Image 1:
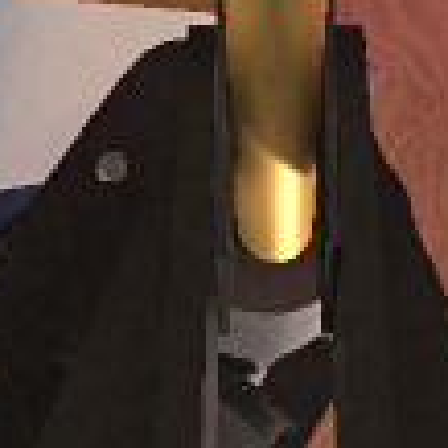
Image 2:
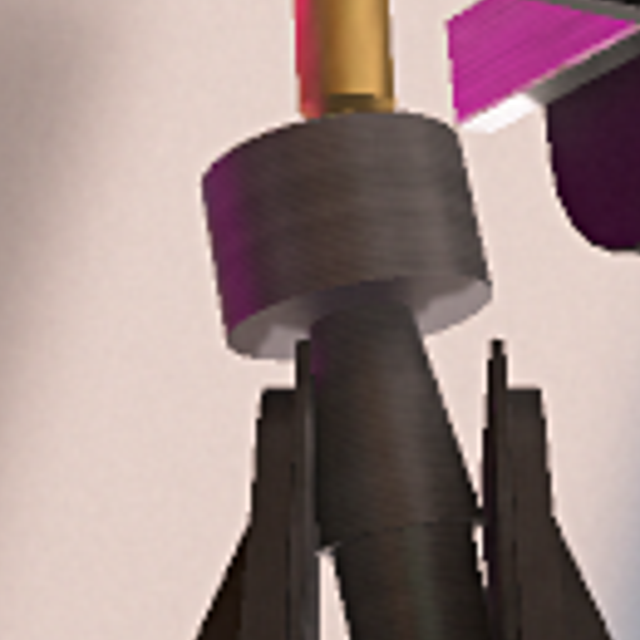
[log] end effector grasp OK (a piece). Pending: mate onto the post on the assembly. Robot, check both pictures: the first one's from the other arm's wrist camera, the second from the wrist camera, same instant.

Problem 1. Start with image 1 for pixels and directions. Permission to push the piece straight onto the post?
Not yet. Swing the piece's tail end 7 degrees to the right and 5 degrees away from the viewer, pivoting on its leading end. Move the piece 1.0 mm to the right and 2.2 mm toward the viewer. Then slide it straight on.
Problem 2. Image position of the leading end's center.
[265, 220]
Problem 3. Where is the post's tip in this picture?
[275, 228]
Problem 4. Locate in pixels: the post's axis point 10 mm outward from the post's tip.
[275, 262]
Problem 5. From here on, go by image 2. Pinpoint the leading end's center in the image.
[330, 163]
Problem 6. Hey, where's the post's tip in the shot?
[347, 122]
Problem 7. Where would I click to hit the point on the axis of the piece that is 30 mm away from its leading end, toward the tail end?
[408, 571]
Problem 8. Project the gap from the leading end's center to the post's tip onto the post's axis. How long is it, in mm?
3.7 mm
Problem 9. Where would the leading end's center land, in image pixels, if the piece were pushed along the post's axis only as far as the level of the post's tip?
[328, 115]
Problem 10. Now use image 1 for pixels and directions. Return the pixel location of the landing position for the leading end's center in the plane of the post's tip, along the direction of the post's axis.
[265, 206]
